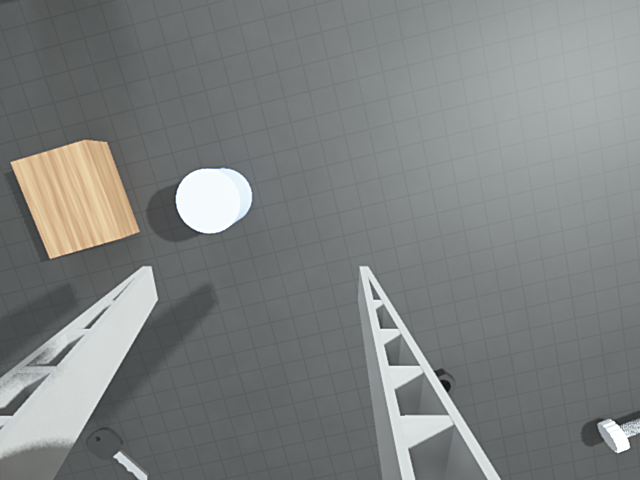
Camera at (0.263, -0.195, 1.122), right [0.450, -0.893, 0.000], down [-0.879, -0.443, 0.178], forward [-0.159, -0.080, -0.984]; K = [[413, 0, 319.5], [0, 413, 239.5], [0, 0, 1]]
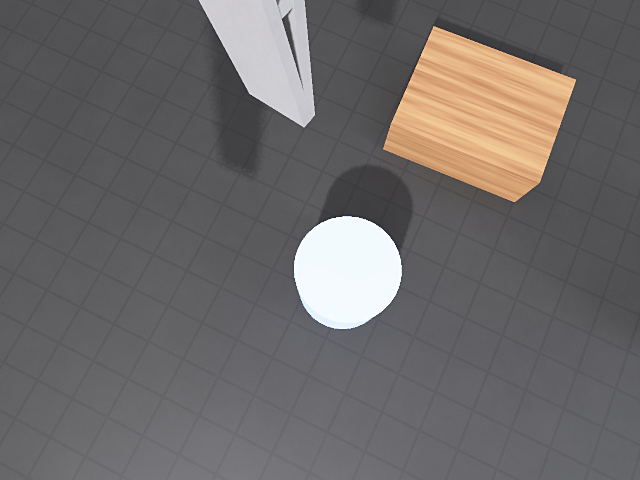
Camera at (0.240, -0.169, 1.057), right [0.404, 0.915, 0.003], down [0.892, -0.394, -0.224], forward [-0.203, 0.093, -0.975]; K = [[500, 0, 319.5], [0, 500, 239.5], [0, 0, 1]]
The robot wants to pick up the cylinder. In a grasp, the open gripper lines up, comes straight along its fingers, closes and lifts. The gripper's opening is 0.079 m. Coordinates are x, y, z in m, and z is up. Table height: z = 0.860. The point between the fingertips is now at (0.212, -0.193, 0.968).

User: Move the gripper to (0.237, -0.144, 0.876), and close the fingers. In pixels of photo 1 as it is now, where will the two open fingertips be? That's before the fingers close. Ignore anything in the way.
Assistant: (154, 165) and (289, 165)

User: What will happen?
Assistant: It's held firmly, and lifts cleanly.

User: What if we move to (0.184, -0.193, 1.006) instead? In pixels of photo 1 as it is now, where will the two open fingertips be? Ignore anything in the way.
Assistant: (70, 397) and (327, 397)

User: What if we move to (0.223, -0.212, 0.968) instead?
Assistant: (211, 279) and (416, 279)

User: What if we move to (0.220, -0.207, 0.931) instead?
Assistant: (218, 259) and (385, 259)
